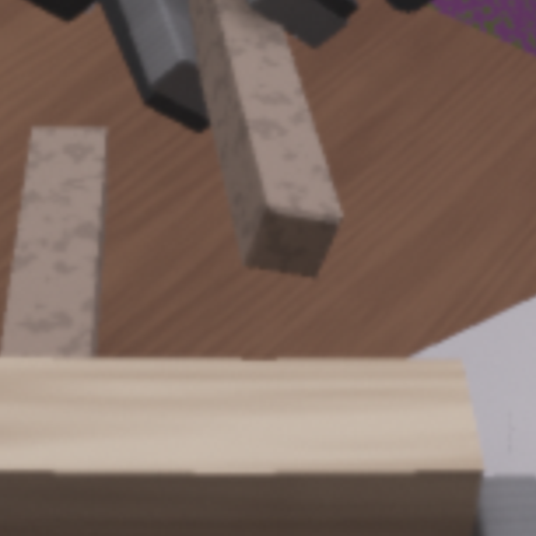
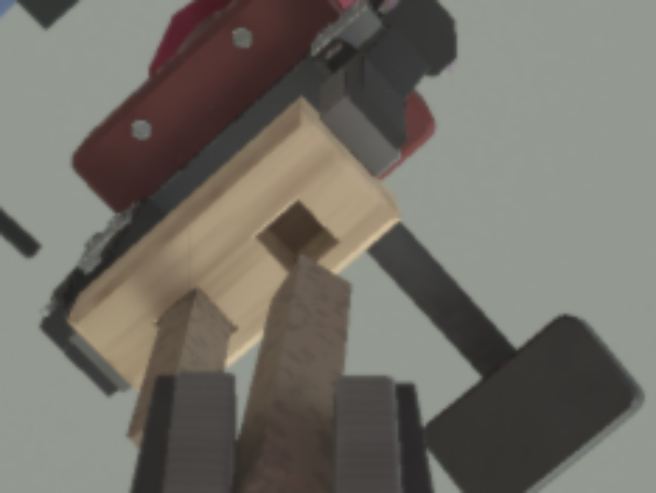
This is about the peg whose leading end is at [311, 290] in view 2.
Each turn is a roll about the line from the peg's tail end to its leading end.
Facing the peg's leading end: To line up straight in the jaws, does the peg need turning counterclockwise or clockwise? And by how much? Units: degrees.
29° clockwise

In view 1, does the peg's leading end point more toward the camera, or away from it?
Toward

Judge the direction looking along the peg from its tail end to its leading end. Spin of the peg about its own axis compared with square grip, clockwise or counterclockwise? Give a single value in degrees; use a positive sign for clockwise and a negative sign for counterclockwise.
29

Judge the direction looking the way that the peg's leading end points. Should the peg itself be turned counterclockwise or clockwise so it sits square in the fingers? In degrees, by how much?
29° counterclockwise

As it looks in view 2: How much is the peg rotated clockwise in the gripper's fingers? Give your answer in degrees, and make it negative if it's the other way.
29
